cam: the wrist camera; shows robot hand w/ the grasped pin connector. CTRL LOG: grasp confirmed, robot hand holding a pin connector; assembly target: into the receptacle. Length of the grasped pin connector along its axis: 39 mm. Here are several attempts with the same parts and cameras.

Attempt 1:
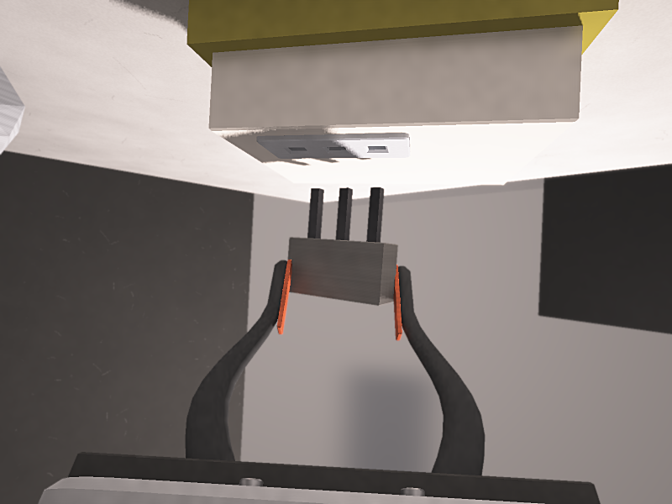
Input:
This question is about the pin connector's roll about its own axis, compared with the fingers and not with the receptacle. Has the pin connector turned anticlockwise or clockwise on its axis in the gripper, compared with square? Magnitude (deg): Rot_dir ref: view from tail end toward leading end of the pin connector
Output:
28.2° anticlockwise
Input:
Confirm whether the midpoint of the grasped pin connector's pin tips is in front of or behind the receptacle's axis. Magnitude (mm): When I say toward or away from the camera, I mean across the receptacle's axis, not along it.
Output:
23.0 mm behind
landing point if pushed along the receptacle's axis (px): [347, 168]

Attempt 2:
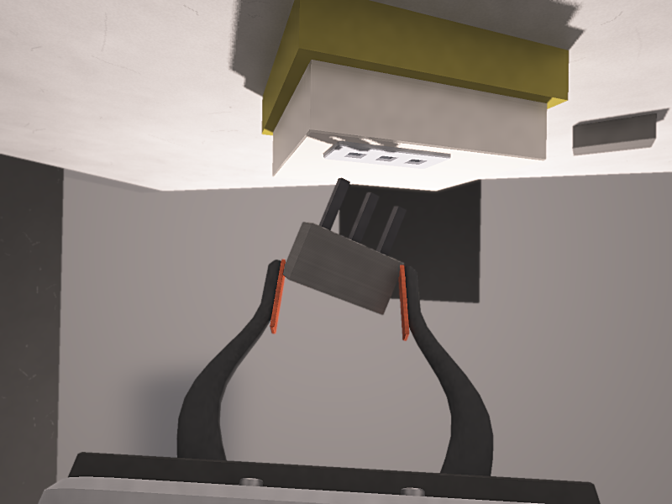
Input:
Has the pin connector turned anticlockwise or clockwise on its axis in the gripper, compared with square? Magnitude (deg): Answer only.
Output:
21.5° clockwise
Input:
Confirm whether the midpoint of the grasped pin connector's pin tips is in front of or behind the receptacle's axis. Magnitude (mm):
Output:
2.0 mm in front
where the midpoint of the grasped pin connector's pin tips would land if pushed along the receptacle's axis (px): [373, 157]

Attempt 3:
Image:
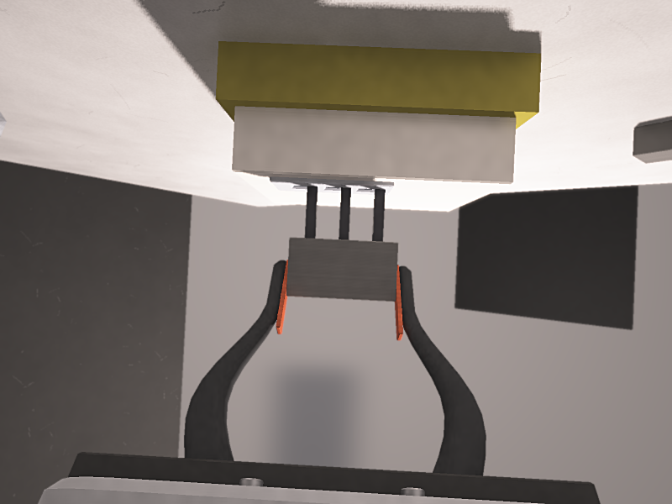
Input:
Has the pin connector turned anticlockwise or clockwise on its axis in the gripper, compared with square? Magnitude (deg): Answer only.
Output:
0.0°
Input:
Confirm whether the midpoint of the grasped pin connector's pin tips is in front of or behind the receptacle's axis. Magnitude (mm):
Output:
2.7 mm in front
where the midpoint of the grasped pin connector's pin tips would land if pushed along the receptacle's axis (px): [346, 188]

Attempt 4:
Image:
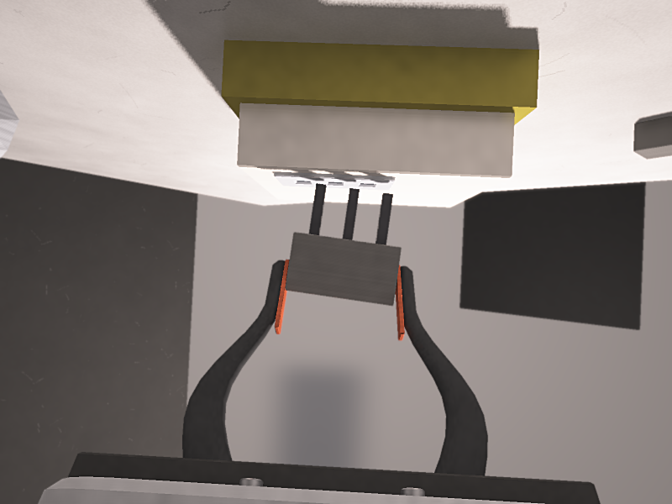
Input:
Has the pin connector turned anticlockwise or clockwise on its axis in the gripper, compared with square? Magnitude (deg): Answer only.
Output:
0.1° clockwise
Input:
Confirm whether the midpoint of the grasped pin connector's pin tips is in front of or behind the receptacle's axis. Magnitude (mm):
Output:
5.0 mm in front
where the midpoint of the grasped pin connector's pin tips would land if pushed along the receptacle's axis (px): [354, 182]
